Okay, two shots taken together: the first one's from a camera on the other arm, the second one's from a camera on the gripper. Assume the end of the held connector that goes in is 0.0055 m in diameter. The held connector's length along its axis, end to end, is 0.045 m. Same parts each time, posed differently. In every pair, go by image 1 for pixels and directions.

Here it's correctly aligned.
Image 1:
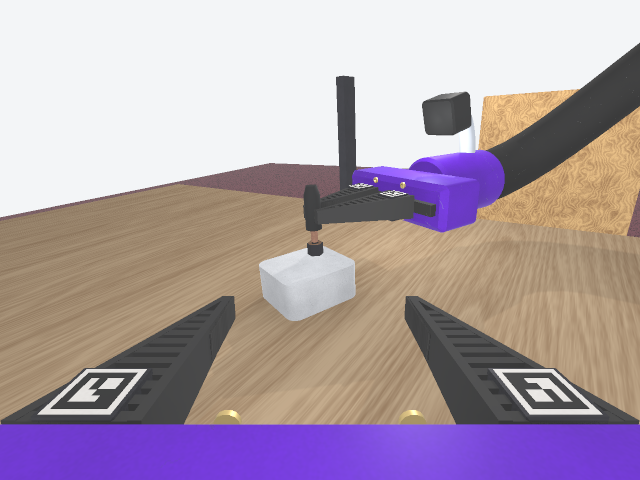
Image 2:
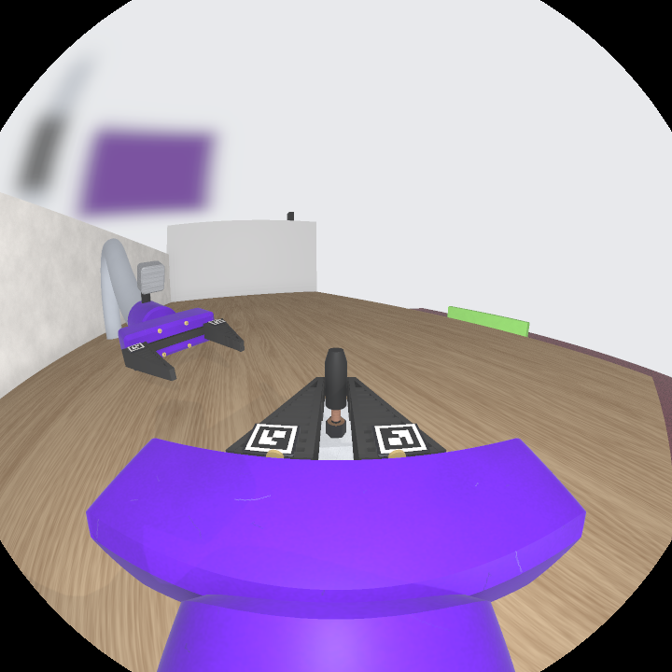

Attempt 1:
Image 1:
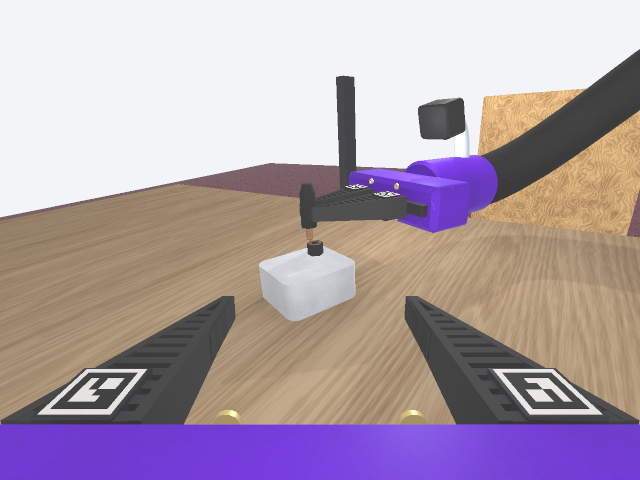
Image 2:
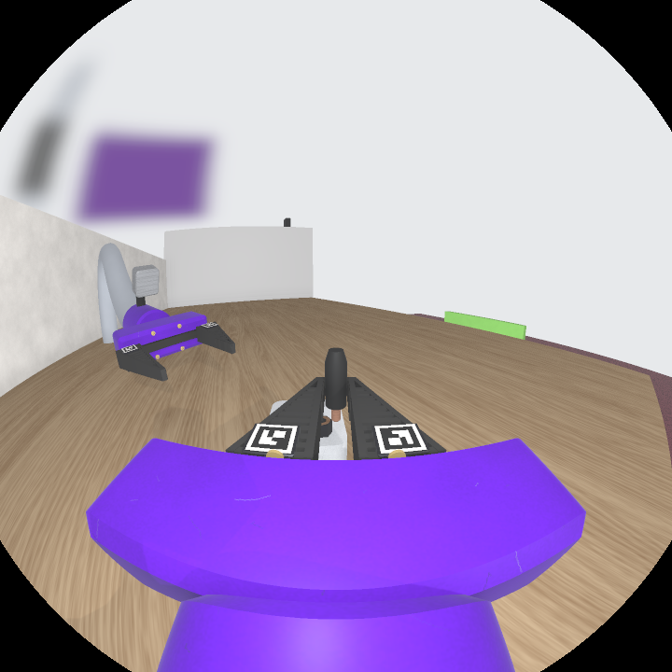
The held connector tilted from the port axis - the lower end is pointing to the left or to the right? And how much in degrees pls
left, 1°

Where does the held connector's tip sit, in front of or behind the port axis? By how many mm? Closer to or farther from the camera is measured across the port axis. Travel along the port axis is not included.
behind, 7.8 mm

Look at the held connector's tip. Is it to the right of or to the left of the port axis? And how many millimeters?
left, 3.9 mm

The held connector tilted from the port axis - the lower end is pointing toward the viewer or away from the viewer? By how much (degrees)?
toward, 1°

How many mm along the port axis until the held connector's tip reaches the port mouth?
0.2 mm
